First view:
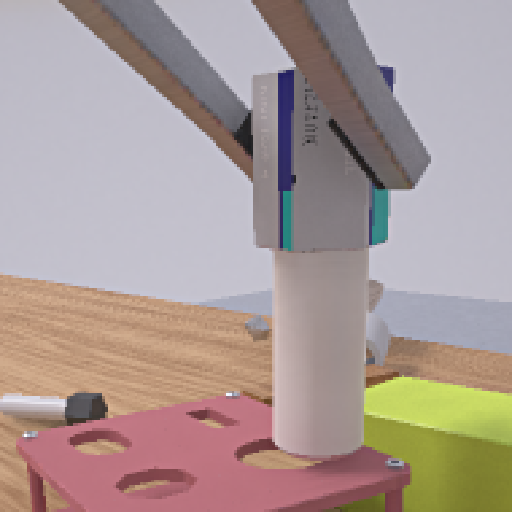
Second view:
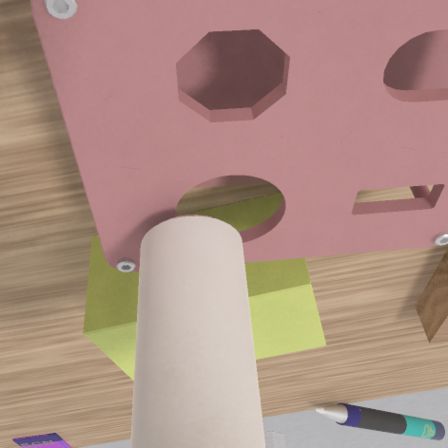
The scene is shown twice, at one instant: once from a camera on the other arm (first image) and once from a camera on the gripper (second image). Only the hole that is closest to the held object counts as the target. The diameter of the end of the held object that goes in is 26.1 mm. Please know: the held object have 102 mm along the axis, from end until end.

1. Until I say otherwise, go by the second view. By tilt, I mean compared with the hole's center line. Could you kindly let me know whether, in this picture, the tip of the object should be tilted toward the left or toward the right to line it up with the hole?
The tip should be tilted toward the left.

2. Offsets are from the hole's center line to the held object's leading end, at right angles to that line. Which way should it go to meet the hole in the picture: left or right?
Right

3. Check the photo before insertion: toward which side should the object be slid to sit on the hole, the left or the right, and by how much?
The right, 10.8 mm

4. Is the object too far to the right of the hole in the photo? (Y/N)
N

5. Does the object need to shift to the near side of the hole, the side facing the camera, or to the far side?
near
